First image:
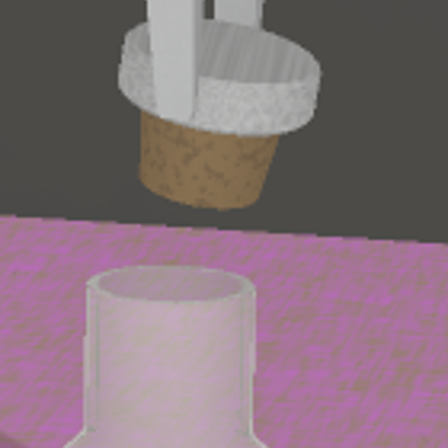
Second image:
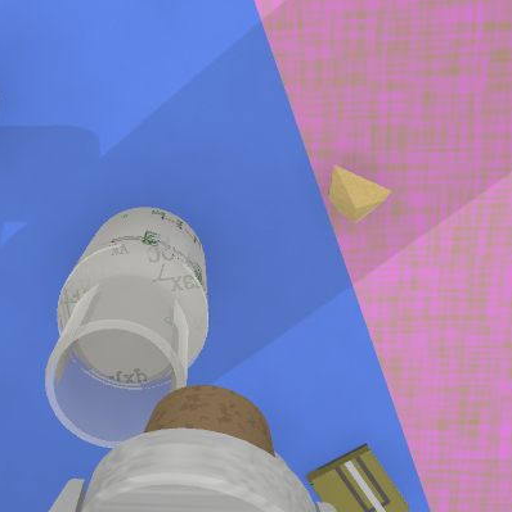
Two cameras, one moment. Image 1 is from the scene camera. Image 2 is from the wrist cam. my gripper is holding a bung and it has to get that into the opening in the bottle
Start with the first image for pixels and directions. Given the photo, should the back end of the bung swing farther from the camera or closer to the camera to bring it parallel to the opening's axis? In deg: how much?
9° farther

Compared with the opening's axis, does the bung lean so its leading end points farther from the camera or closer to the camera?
Farther

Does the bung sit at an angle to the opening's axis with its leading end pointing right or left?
Left

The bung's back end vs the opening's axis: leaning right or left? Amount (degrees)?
9° right

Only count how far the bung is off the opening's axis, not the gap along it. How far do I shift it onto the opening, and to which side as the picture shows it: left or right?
5 mm to the left

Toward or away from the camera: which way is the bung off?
Away from the camera
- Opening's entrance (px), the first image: [170, 284]
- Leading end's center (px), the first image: [199, 185]
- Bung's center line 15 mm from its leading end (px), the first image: [212, 111]
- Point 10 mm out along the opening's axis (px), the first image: [171, 231]
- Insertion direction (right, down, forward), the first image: [0.00, 0.98, 0.18]
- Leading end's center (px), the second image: [209, 432]
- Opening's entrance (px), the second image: [114, 386]
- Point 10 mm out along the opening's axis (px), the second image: [108, 412]
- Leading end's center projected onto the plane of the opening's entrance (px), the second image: [207, 391]
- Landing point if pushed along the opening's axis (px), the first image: [197, 260]

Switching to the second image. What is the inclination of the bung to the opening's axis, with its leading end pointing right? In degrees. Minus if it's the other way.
5

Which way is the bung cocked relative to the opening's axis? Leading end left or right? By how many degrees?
5° right
